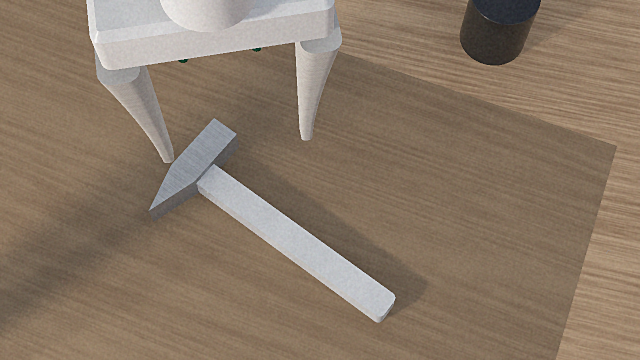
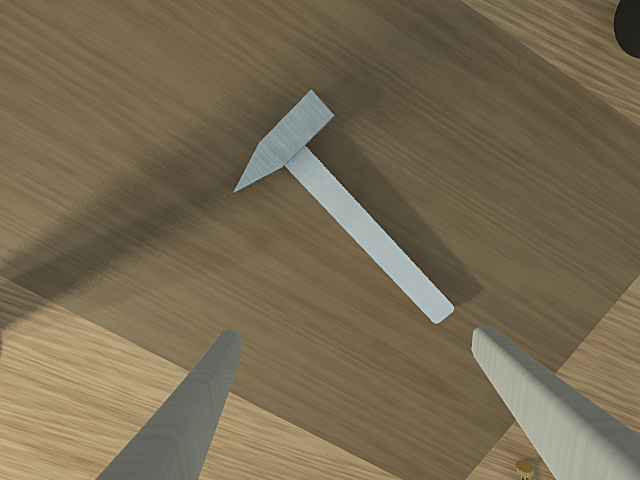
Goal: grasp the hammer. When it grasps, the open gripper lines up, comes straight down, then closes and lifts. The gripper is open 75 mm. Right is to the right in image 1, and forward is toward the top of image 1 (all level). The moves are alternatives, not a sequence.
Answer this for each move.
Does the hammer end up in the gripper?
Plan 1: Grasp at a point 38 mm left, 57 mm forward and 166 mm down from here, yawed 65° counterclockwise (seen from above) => No.
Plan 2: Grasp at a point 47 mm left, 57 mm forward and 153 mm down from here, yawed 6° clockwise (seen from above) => No.
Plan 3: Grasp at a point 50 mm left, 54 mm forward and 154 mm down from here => No.
